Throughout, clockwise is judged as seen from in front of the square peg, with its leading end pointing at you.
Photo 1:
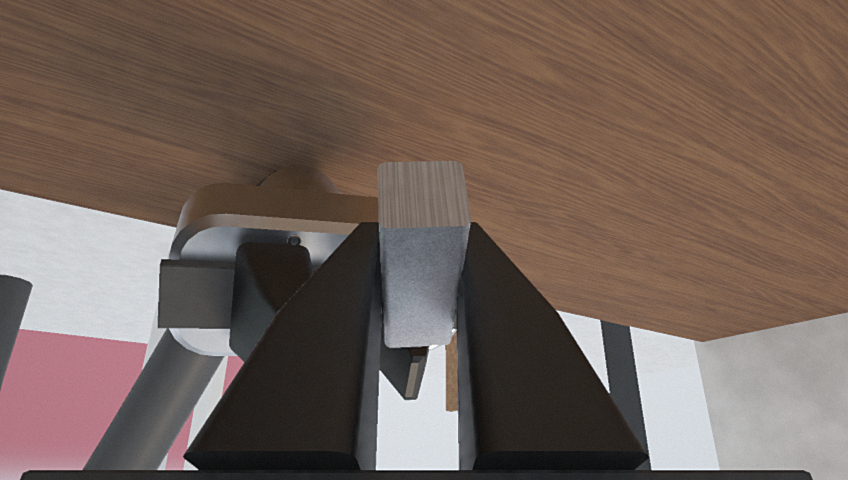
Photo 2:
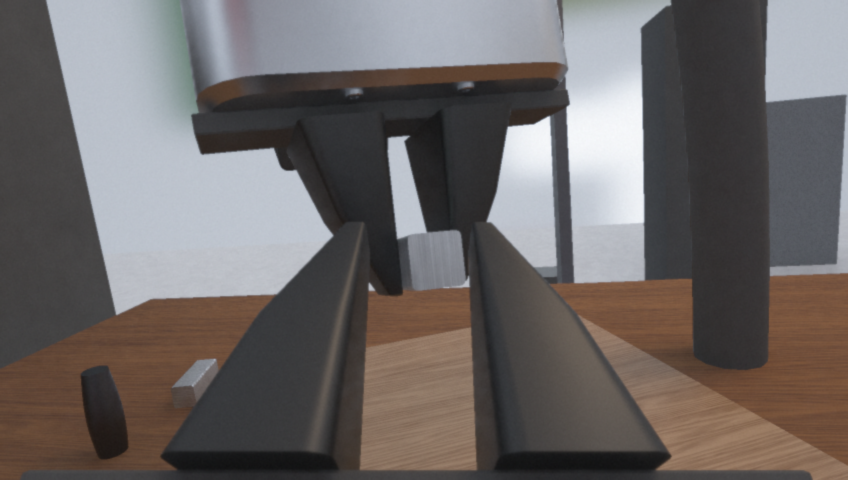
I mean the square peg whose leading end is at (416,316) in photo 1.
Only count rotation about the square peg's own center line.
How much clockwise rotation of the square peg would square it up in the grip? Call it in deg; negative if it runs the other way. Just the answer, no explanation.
-4
